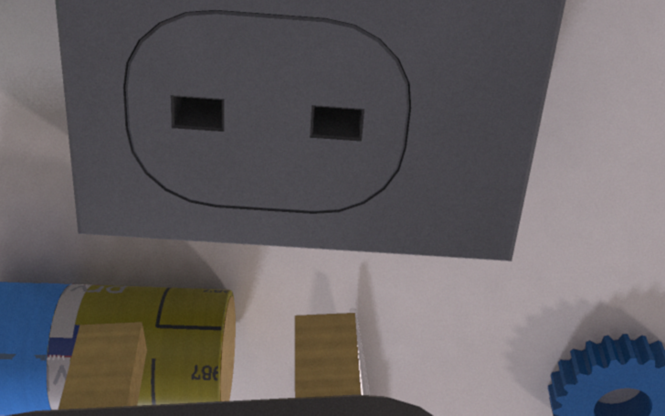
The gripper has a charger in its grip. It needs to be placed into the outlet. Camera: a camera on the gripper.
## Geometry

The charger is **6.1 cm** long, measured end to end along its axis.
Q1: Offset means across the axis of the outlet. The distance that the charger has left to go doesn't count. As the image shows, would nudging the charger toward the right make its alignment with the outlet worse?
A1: No

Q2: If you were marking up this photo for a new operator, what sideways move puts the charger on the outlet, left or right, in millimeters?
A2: Right, 1.1 mm

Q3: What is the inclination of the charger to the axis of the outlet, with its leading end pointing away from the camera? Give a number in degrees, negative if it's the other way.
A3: -0.8

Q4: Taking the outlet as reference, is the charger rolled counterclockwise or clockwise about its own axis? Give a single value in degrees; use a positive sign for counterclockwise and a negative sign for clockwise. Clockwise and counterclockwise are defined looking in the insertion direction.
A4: 4.7

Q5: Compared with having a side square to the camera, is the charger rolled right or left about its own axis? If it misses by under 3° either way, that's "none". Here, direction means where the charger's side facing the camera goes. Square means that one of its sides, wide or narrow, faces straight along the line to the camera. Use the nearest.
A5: left

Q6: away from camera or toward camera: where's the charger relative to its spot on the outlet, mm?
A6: toward camera, 6.7 mm

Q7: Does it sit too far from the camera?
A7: No.

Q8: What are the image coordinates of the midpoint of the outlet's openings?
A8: (267, 118)

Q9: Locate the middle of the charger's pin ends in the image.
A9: (220, 329)

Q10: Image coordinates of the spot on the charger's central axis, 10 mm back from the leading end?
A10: (214, 403)

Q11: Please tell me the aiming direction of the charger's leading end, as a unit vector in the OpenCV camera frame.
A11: [-0.07, -0.55, 0.83]

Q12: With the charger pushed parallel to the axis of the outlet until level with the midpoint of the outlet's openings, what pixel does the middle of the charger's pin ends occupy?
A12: (266, 80)

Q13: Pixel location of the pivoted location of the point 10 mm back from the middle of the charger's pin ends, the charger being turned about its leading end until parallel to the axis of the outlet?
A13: (207, 401)
